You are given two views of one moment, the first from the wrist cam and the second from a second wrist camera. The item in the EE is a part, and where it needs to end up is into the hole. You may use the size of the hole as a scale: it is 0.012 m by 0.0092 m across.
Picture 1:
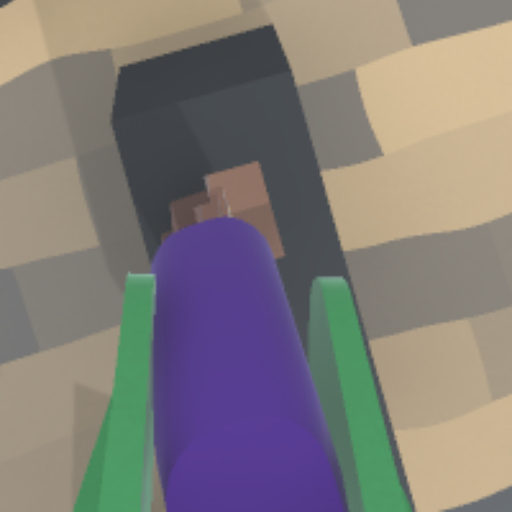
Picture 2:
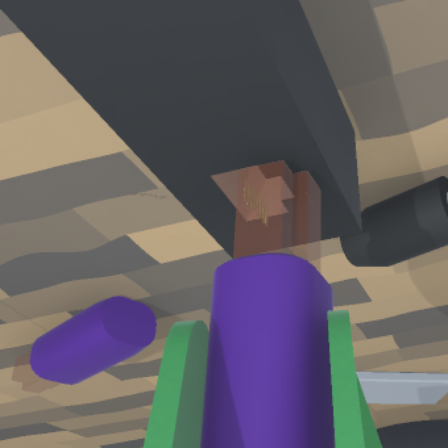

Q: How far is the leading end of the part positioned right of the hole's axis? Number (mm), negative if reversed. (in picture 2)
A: 3.8
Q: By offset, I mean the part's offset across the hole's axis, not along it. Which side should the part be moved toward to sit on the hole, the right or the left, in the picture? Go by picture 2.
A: left
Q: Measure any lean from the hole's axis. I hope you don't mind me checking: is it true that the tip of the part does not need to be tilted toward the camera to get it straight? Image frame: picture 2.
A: Yes
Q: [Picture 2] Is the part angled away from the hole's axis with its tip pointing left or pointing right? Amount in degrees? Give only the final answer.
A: 1° right
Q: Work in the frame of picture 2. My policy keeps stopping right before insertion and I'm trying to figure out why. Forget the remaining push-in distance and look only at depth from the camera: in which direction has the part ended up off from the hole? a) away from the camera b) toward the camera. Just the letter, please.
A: b
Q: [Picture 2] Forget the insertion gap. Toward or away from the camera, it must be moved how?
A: Away from the camera
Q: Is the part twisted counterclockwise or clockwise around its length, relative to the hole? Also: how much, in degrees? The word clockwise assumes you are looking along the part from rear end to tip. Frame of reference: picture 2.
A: 2° counterclockwise
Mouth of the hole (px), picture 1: (244, 216)
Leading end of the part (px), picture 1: (209, 239)
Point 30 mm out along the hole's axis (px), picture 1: (268, 364)
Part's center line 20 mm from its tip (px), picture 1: (224, 320)
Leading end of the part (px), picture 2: (278, 186)
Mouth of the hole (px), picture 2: (251, 194)
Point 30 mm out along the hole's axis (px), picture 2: (246, 389)
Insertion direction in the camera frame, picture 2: [-0.07, -0.87, 0.48]
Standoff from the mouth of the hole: 0.6 mm
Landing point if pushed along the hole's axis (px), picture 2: (278, 183)
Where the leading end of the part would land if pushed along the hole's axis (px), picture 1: (209, 237)
